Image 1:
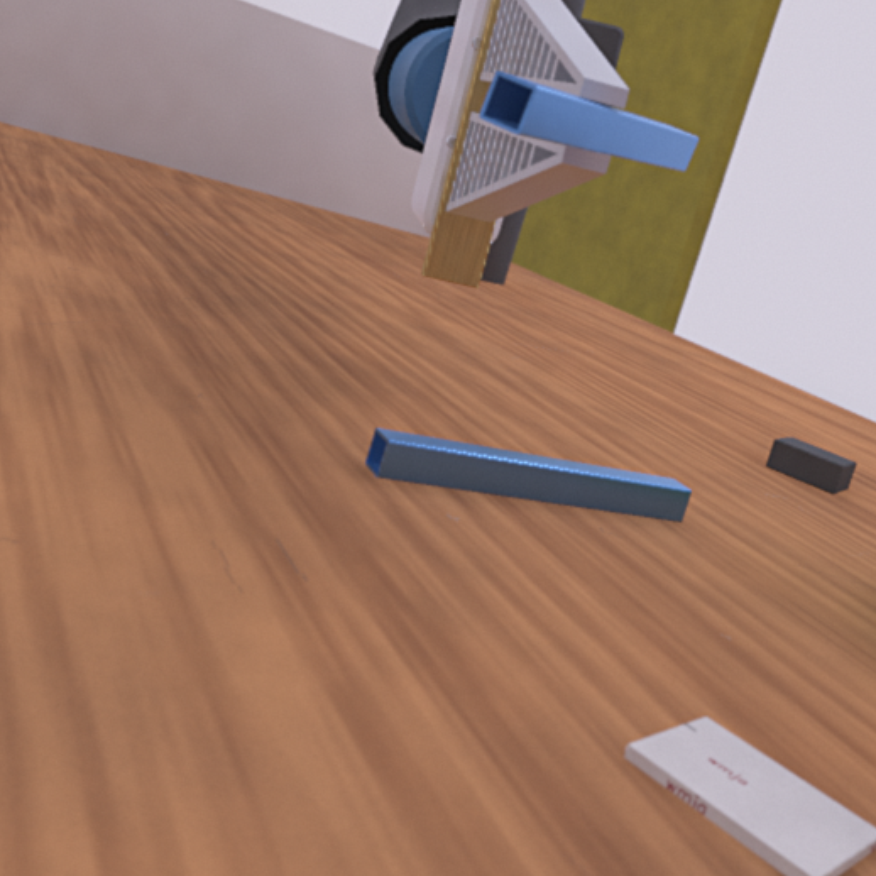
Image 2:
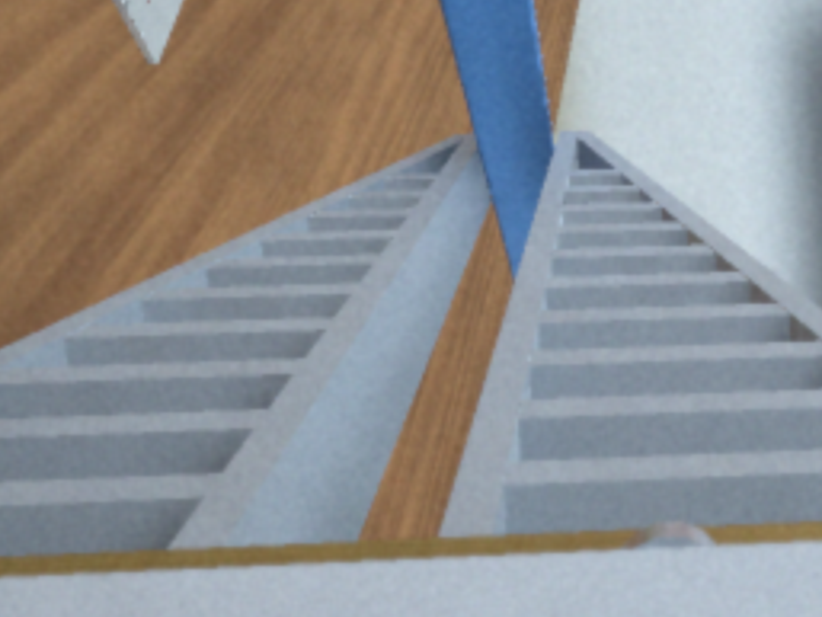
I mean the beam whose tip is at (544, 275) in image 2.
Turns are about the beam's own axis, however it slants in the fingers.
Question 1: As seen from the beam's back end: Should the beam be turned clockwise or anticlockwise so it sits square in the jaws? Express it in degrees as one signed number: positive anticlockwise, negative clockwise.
-7
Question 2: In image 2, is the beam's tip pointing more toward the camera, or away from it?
away
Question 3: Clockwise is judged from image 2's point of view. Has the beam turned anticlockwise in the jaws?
yes
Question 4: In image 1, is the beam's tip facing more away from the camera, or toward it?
toward
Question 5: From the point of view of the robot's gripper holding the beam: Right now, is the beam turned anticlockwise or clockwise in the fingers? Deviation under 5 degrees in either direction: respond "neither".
anticlockwise
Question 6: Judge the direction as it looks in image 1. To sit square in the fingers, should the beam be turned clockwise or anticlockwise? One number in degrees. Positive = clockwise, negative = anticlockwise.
-7
